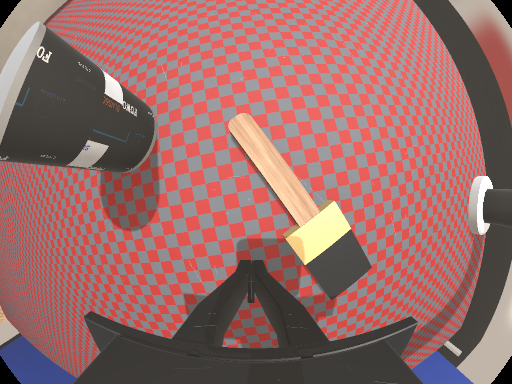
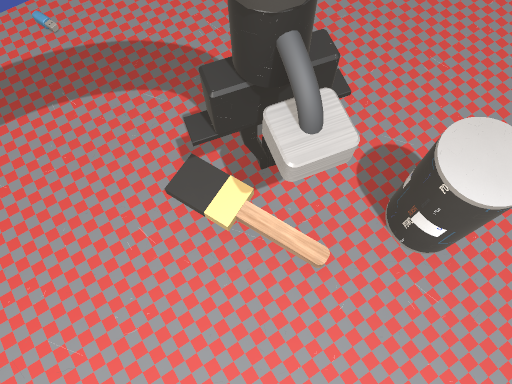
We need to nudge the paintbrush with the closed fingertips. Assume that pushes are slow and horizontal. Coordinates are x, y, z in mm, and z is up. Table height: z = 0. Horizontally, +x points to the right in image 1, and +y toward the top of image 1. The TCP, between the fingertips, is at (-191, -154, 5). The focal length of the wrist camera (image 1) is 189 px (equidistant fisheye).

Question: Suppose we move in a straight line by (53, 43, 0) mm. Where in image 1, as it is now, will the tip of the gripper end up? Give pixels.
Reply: (322, 213)

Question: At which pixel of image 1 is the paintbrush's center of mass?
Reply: (311, 223)

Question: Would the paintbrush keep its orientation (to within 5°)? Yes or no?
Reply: Yes
